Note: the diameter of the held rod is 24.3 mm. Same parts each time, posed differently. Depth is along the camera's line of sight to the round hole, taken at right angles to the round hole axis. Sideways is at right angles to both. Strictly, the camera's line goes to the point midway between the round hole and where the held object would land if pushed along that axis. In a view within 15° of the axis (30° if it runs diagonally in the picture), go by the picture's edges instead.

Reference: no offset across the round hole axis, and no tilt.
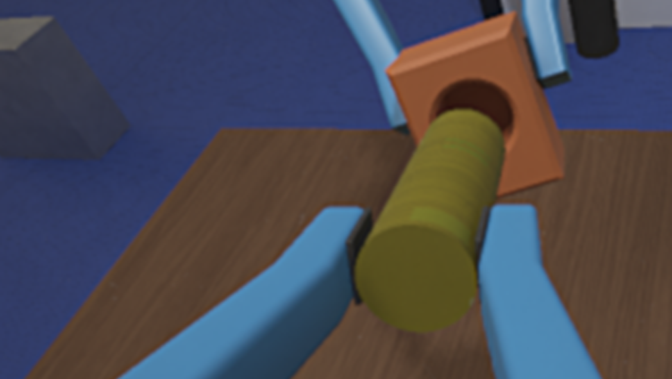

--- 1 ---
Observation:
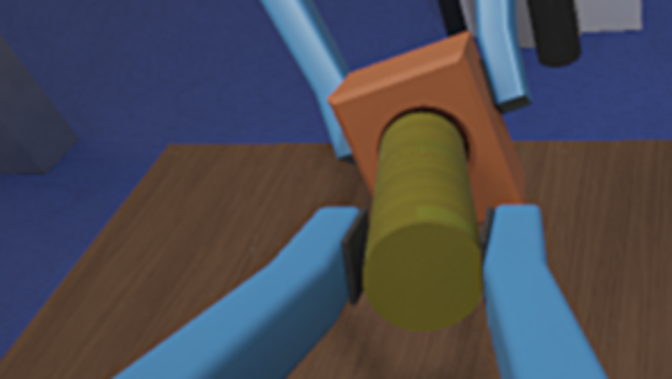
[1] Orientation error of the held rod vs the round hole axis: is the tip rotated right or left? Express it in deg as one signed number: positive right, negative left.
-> -7

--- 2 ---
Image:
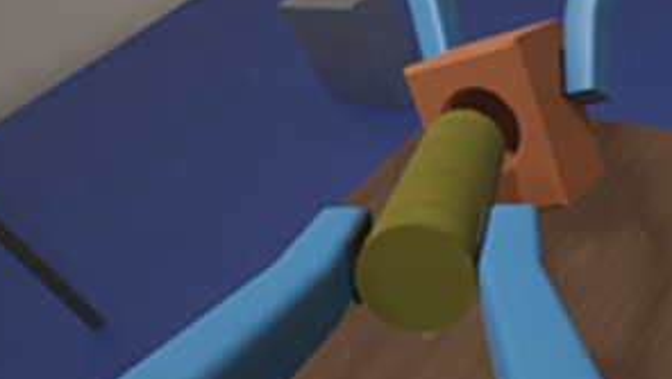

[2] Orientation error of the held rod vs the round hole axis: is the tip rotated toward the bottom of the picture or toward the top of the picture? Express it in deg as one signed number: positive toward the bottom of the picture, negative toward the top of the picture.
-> -13
